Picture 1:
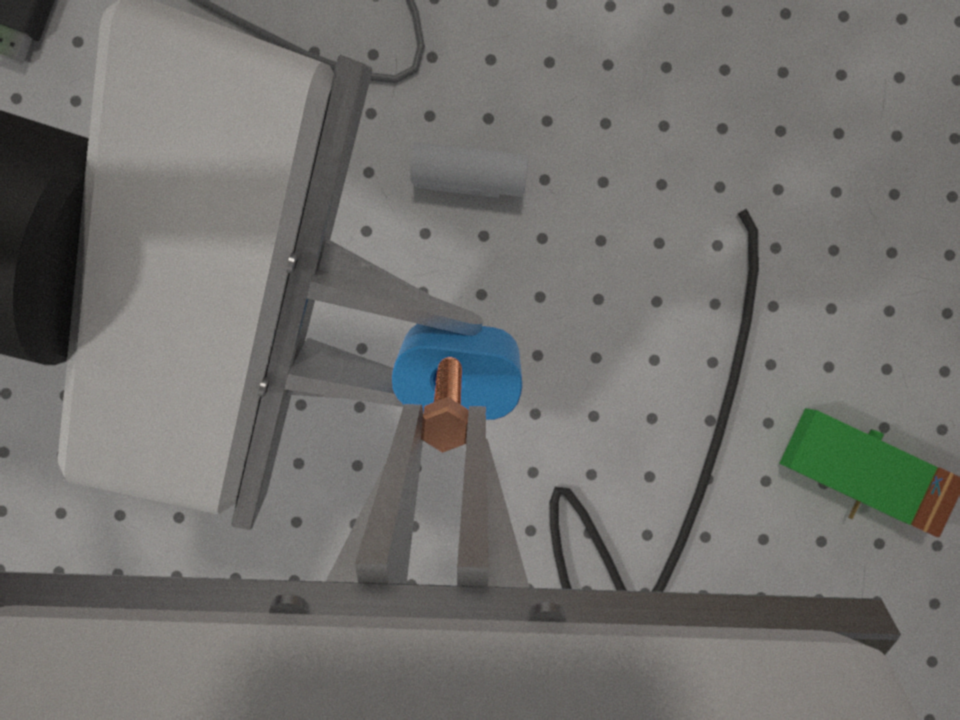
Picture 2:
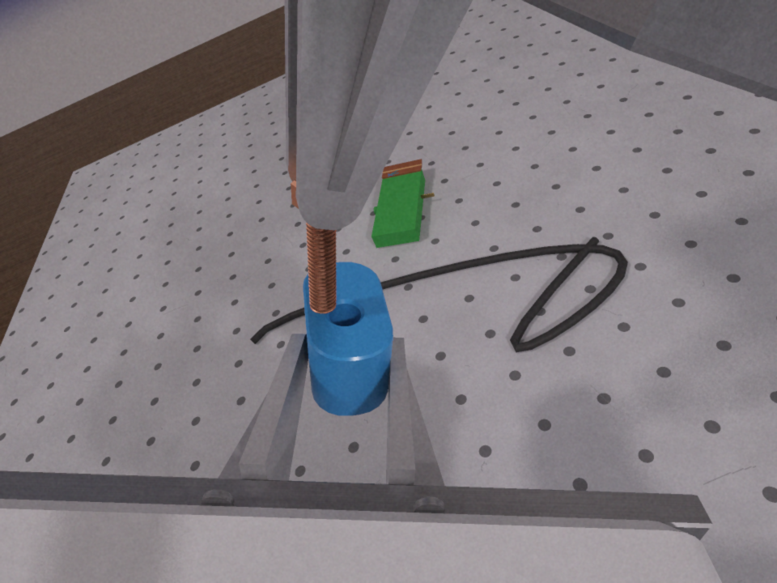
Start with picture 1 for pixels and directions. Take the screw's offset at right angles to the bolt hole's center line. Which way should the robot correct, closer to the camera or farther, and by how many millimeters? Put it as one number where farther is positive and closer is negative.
+4.8 mm
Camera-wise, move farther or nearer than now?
Farther
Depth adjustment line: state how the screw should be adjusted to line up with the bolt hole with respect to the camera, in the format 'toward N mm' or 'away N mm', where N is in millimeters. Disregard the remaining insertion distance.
away 4.8 mm
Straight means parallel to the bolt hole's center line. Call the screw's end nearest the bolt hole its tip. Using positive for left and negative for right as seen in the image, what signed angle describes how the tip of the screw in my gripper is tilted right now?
2°
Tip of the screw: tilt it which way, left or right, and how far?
2° to the right
